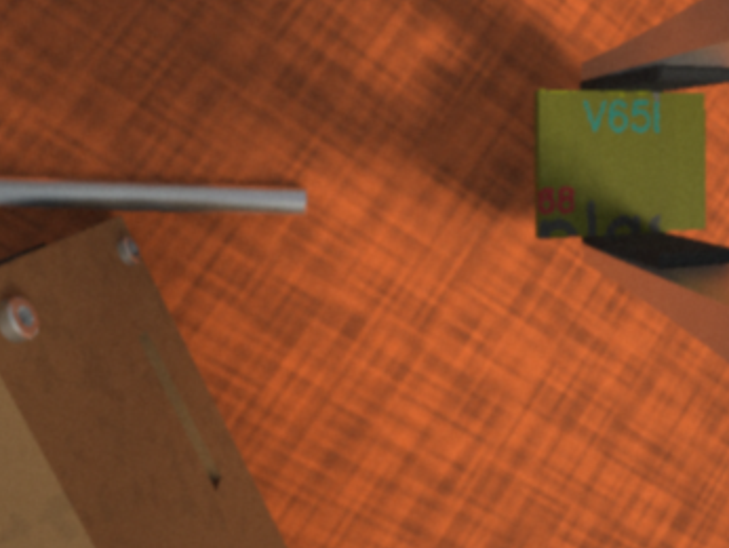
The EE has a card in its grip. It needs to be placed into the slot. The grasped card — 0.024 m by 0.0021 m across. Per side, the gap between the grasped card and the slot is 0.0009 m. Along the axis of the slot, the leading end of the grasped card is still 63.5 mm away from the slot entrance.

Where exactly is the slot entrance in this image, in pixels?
x=181, y=410

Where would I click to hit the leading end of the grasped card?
x=536, y=164

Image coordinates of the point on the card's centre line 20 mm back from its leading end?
x=644, y=162

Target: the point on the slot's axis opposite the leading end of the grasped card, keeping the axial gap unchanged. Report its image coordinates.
x=555, y=228

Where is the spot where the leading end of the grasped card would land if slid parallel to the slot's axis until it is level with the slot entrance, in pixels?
x=136, y=346

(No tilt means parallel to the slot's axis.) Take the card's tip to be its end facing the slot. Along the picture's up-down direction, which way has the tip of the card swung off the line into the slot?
Upward

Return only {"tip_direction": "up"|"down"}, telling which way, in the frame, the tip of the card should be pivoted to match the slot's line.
{"tip_direction": "down"}

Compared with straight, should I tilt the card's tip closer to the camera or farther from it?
Farther from the camera.

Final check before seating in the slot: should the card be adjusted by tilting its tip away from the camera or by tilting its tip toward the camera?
It should be adjusted by tilting its tip 9.9° away from the camera.

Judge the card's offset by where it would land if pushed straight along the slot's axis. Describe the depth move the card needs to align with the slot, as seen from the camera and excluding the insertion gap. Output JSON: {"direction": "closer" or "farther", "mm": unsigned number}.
{"direction": "farther", "mm": 6}

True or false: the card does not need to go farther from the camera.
False
